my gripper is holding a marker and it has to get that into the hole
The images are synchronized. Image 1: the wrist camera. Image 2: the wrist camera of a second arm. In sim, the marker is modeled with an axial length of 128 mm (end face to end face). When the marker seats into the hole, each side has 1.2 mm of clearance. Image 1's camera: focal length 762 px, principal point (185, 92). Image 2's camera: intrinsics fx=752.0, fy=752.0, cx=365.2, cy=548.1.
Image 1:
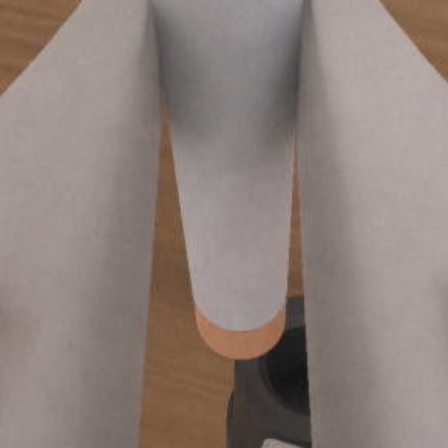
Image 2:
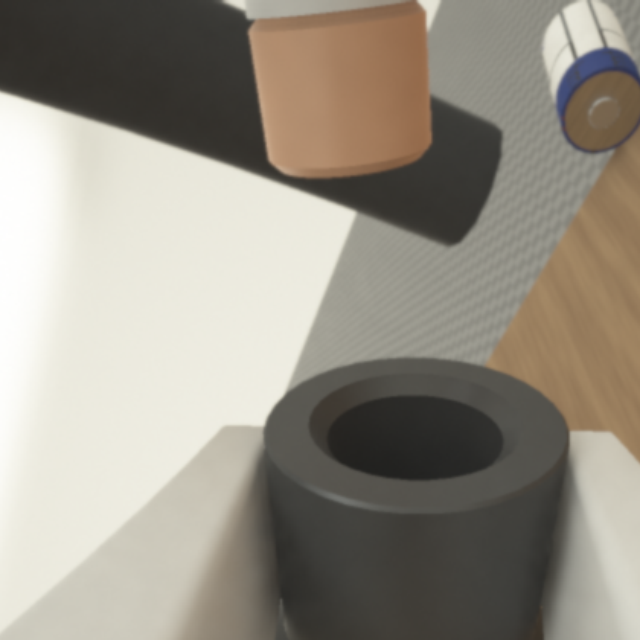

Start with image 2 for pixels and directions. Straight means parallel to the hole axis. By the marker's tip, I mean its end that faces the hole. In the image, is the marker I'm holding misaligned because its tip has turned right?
Yes
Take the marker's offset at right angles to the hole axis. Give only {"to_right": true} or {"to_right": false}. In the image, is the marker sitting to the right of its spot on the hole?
{"to_right": false}
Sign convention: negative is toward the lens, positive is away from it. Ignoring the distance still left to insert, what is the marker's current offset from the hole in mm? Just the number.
14.1
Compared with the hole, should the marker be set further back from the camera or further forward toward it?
Further forward
